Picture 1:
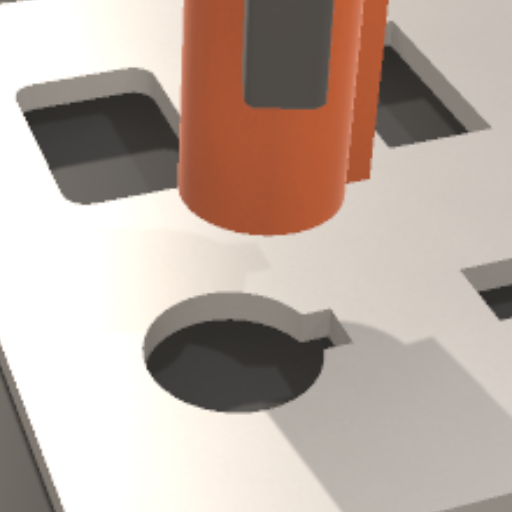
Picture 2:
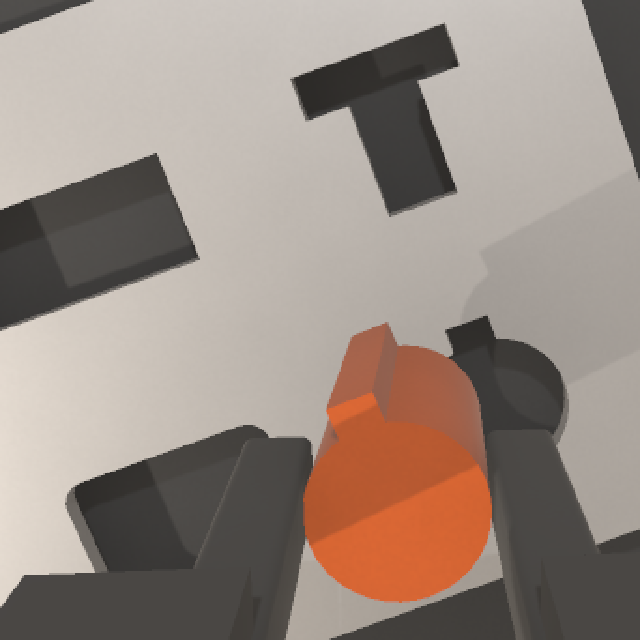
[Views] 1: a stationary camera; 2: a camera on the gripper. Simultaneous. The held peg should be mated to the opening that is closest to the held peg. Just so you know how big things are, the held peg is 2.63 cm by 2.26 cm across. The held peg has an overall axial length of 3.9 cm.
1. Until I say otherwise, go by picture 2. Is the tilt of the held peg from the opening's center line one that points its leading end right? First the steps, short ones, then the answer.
Leading end at (407, 417)
30 mm back along its center line: (400, 486)
If it were straight, that would be at (408, 489)
The difference has a component of 7.5 px left
At about 7.87 px/mm, that's 7.5 / 7.87 = 1.0 mm
Its rear end leans asin(1.0 / 30) = 2° that way, so its leading end points right
So: Yes
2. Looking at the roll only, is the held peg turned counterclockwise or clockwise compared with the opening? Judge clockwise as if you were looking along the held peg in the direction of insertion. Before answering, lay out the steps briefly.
Across its leading end, its midline runs from (339, 443) to (474, 390)
Matched to the opening, that would run from (338, 441) to (475, 393)
So it's rolled about 2° counterclockwise
So: Counterclockwise
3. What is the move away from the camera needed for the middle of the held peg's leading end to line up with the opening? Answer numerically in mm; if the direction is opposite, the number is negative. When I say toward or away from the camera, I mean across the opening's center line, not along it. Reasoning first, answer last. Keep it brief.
Picture 2: leading end at (407, 417), opening at (497, 408)
Picture 1: leading end at (261, 187), opening at (233, 349)
Let g be the gap along the axis, d the offset away from picture 2's camera, and s the offset to the right in picture 2
s ≈ -14.5 mm
In picture 2 it looks -2.4 mm out along the axis: 0.31 g + 0.94 d + 0.12 s = -2.4
In picture 1 it looks 22.0 mm out along the axis: 0.75 g - 0.13 d - 0.65 s = 22.0
Solving: g = 15.7 mm, d = -5.9 mm
So: 5.9
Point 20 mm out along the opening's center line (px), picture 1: (237, 229)
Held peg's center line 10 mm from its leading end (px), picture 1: (265, 124)
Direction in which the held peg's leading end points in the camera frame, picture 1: [-0.01, 0.85, 0.53]
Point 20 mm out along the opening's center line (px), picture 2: (508, 447)
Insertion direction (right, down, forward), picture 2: [-0.06, -0.18, 0.98]
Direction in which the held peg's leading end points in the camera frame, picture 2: [-0.02, -0.17, 0.99]
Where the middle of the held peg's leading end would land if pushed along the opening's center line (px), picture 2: (406, 388)
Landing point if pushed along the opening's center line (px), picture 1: (256, 278)
